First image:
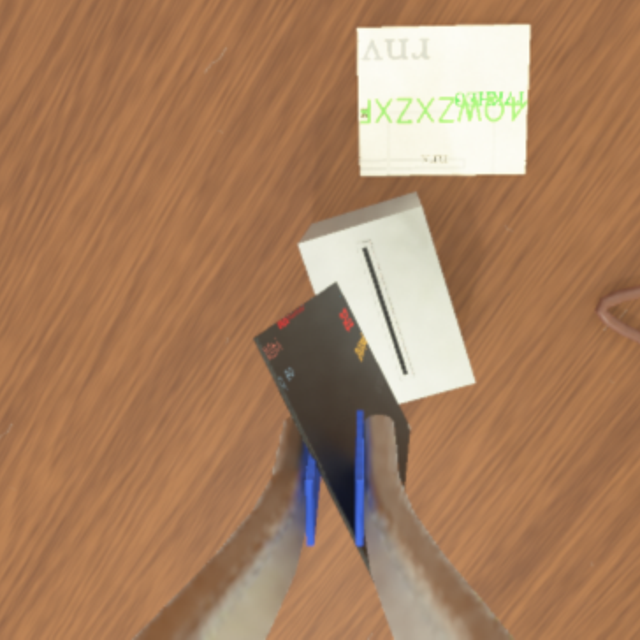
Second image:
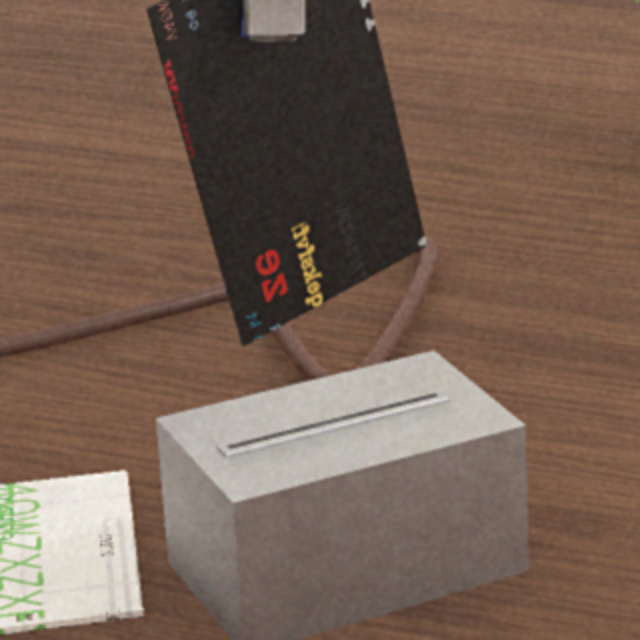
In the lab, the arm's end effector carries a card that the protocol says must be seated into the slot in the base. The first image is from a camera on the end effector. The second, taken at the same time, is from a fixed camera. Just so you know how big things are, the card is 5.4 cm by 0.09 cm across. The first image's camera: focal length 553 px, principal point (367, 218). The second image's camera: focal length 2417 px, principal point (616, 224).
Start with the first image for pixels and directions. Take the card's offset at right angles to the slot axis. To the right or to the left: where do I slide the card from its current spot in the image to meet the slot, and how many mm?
To the right, 4.3 mm
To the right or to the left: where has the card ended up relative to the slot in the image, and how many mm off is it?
To the left, 4.3 mm
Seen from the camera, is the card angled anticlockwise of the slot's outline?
Yes
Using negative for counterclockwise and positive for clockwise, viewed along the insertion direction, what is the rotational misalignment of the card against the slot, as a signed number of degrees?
-10.4°
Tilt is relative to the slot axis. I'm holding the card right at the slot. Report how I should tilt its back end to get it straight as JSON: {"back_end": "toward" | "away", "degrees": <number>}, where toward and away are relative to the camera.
{"back_end": "away", "degrees": 10.2}
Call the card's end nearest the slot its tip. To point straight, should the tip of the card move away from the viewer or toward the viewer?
toward
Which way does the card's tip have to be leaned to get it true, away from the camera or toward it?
Toward
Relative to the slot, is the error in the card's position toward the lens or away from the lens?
Away from the lens
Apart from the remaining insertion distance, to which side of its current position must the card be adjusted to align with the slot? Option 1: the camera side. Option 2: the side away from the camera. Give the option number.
1
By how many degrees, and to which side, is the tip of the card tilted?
4.8° to the right
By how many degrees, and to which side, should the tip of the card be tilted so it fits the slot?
4.8° to the left
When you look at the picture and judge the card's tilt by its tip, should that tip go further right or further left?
The tip should go further left.
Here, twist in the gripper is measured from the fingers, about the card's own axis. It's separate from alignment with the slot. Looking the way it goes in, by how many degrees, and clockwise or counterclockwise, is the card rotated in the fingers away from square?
It's rotated 27.6° counterclockwise away from square.
